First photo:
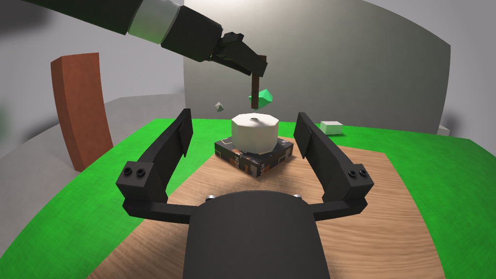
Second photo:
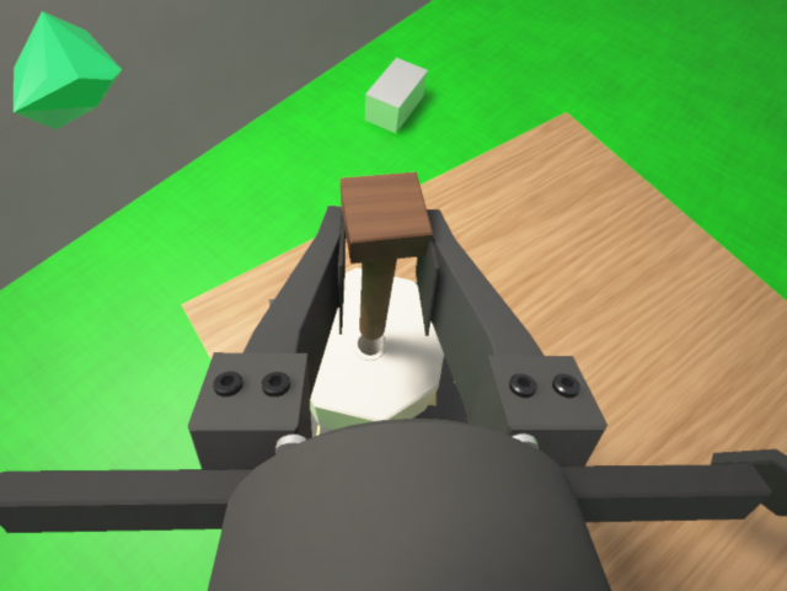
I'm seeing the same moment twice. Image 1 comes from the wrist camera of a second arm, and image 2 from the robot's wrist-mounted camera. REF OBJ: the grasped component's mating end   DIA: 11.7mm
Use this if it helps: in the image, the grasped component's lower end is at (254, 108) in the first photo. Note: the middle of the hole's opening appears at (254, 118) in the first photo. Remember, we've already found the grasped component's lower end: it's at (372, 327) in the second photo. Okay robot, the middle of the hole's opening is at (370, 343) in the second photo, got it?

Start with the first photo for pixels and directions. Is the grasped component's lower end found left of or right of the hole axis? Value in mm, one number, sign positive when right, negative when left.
+0.1
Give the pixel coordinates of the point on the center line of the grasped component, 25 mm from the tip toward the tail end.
(255, 92)
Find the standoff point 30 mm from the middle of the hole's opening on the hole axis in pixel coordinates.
(254, 101)
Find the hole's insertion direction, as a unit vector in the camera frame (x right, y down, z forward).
[-0.02, 0.91, 0.40]
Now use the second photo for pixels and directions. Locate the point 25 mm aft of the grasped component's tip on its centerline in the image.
(375, 302)
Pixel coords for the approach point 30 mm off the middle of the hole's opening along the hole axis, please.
(373, 316)
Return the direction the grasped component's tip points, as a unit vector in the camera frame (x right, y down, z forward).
[-0.08, 0.48, 0.87]
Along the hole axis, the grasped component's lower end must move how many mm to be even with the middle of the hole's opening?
18.2 mm
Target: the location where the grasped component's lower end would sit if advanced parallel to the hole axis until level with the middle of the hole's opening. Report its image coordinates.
(370, 343)
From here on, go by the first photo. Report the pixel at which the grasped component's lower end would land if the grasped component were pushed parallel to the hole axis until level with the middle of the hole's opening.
(254, 118)
